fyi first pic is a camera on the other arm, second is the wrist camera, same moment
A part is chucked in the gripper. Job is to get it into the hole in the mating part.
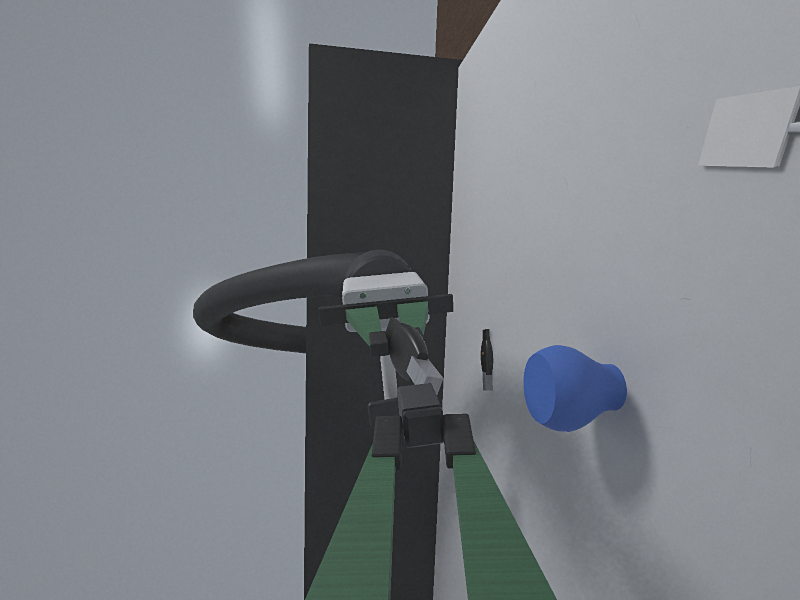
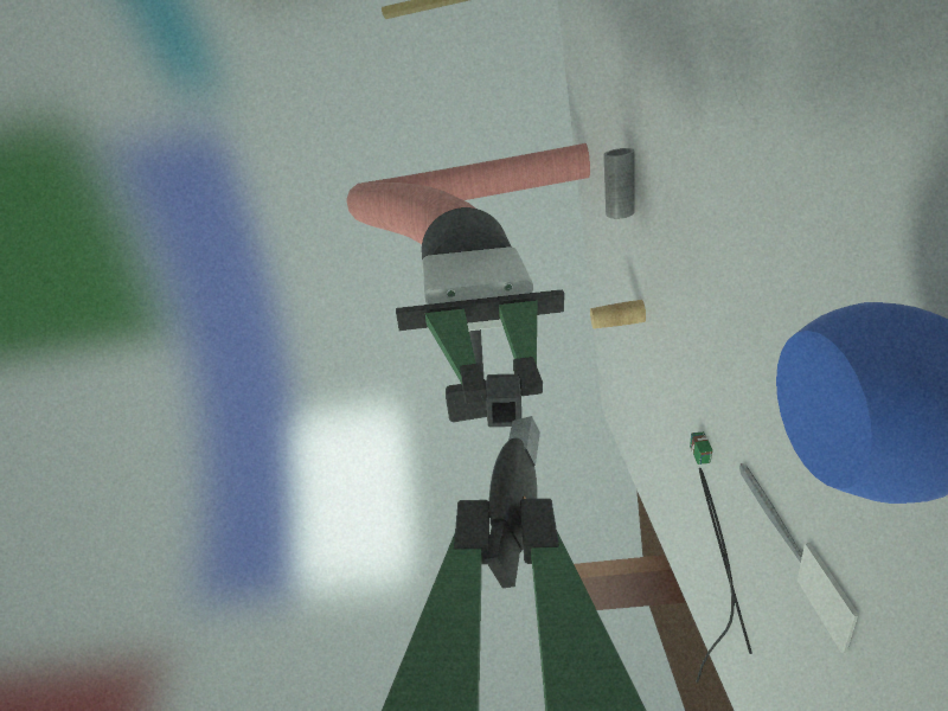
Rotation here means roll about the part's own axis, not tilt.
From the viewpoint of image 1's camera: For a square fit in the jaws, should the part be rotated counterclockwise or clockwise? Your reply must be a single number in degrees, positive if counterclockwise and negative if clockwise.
22
